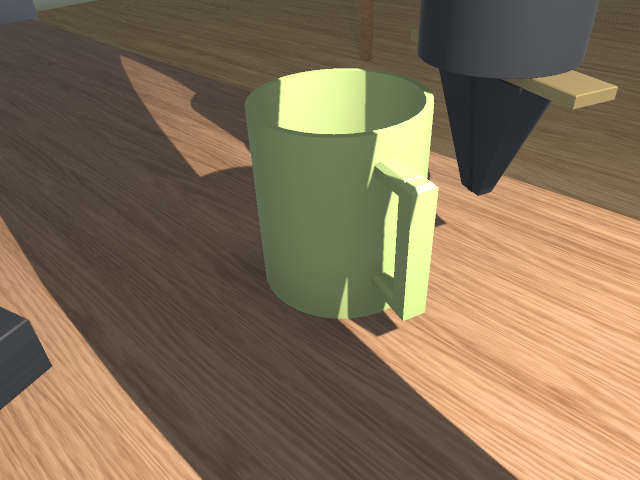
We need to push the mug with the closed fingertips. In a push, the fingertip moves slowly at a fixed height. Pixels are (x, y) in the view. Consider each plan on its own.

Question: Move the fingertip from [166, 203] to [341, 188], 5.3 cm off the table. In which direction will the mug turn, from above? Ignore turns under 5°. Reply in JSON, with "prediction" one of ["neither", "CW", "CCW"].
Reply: {"prediction": "neither"}

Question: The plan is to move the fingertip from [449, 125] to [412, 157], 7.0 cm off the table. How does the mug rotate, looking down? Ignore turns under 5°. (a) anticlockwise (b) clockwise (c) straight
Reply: b

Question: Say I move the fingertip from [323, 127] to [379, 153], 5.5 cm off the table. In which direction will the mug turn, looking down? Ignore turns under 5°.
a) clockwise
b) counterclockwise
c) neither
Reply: a

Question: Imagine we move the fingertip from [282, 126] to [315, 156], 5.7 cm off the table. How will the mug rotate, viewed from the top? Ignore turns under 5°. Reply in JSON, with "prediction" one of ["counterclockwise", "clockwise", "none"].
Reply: {"prediction": "none"}

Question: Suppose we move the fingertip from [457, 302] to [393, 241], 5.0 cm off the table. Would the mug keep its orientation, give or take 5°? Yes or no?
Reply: Yes
